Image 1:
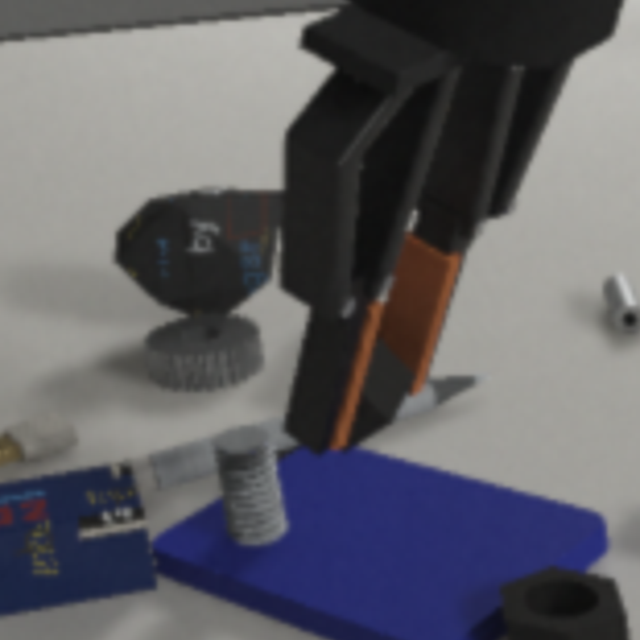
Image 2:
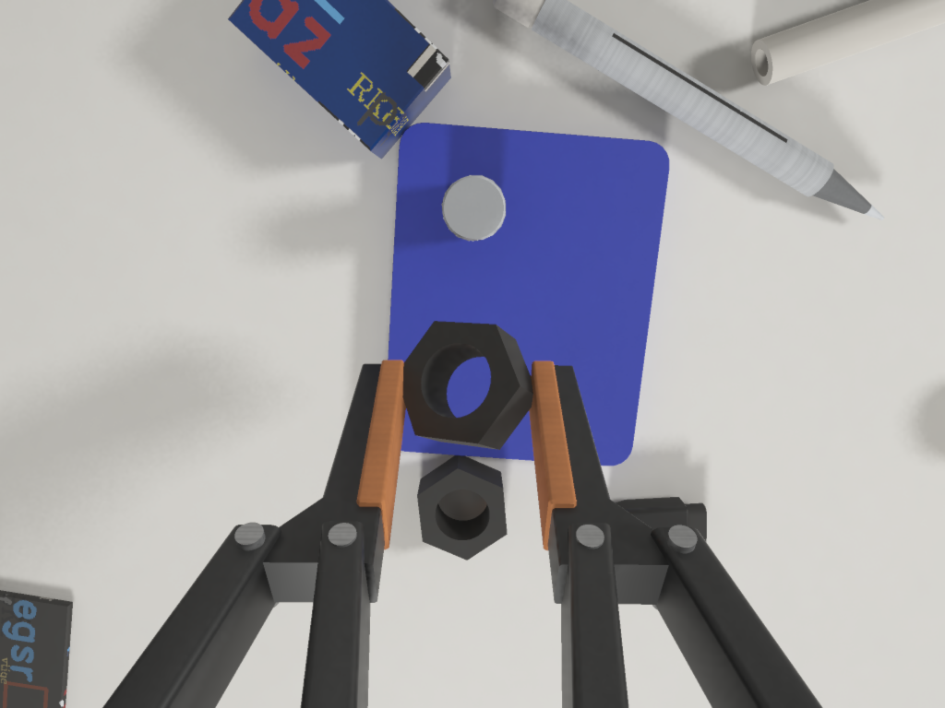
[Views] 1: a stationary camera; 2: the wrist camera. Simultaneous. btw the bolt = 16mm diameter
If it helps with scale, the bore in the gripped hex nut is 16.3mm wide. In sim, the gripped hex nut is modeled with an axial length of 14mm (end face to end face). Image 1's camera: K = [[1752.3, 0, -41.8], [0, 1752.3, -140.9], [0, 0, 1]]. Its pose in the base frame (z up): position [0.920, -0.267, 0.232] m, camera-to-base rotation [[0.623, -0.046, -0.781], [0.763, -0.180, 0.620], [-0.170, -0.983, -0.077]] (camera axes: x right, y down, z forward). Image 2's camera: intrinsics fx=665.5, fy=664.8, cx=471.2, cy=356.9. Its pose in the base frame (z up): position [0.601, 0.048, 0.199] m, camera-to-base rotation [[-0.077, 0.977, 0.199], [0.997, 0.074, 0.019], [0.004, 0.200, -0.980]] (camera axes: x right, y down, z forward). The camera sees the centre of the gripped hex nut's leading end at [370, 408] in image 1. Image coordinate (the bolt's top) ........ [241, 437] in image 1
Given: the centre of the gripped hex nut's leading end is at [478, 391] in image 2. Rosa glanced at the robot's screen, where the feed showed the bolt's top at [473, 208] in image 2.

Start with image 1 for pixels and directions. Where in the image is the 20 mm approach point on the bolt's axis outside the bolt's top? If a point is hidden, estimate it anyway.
[229, 364]
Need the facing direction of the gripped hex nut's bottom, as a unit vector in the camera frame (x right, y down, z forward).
[0.68, 0.73, 0.04]
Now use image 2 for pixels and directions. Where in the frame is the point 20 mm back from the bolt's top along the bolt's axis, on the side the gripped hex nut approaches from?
[474, 206]
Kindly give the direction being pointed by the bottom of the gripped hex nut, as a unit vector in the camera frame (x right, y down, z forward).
[0.38, 0.22, 0.90]
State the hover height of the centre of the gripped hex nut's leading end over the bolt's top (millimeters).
14.9 mm
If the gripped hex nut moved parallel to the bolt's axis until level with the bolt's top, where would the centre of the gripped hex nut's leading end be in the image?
[477, 376]
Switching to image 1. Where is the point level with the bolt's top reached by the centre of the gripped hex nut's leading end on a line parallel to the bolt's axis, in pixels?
[379, 466]
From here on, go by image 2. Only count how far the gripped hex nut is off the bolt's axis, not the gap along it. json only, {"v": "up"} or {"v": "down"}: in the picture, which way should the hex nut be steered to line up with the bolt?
{"v": "up"}
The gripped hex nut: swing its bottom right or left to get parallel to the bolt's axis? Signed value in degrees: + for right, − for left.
-23
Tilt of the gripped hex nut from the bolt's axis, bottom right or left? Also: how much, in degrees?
right, 23 degrees
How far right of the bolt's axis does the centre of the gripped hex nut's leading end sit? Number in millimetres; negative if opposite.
1.1
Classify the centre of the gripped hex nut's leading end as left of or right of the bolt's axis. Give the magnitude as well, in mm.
right, 1.1 mm
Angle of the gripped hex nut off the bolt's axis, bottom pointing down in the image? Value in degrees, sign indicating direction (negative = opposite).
23
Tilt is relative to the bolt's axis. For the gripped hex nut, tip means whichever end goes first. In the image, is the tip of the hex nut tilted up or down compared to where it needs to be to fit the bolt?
down
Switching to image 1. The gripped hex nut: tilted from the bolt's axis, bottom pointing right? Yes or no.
yes
